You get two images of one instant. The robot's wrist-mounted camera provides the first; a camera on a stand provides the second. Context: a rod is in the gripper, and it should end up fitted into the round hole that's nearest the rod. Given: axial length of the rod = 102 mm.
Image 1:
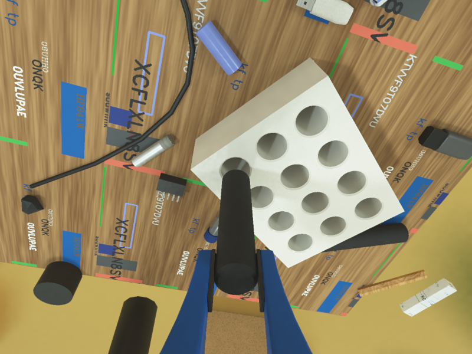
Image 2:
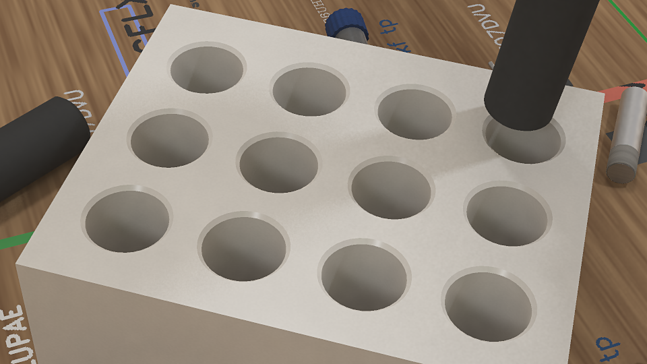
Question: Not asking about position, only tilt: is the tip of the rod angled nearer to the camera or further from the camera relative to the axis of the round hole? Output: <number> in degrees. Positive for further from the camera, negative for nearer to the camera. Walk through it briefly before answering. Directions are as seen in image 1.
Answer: Tip at x=236, y=180
50 mm back along its center line: x=236, y=219
If it were straight, that would be at x=238, y=224
The difference has a component of 5.4 px nearer to the camera
At about 1.17 px/mm, that's 5.4 / 1.17 = 4.6 mm
Its rear end leans asin(4.6 / 50) = 5° that way, so its tip points further from the camera
So: 5
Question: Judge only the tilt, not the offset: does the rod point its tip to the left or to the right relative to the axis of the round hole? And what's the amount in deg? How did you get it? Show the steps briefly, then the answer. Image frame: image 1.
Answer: Tip at x=236, y=180
50 mm back along its center line: x=236, y=219
If it were straight, that would be at x=238, y=224
The difference has a component of 2.1 px to the left
At about 1.57 px/mm, that's 2.1 / 1.57 = 1.3 mm
Its rear end leans asin(1.3 / 50) = 1° that way, so its tip points to the right
So: 1° right
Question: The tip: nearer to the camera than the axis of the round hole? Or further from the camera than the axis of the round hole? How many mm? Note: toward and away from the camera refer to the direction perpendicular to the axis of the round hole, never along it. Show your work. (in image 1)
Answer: Image 1: tip at x=236, y=180, round hole at x=235, y=170
Image 2: tip at x=517, y=109, round hole at x=523, y=134
Let g be the gap along the axis, d the offset away from image 1's camera, and s the offset to the right in image 1
s ≈ -0.1 mm
In image 1 it looks 7.6 mm out along the axis: 0.54 g + 0.84 d = 7.6
In image 2 it looks -3.8 mm across the axis (right is positive): -0.84 d - 0.54 s = -3.8
Solving: g = 6.9 mm, d = 4.6 mm
So: 4.6 mm further
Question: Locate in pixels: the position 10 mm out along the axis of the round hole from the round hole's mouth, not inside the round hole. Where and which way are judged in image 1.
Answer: x=235, y=178
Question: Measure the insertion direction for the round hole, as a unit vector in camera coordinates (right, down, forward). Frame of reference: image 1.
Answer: [-0.03, -0.56, 0.83]
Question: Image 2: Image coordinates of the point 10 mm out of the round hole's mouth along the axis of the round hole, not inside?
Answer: x=529, y=110
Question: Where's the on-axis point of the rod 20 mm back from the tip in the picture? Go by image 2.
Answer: x=534, y=62
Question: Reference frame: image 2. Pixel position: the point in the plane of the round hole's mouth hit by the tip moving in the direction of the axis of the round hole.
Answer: x=513, y=126
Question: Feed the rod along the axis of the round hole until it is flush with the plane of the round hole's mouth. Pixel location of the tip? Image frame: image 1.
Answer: x=235, y=175
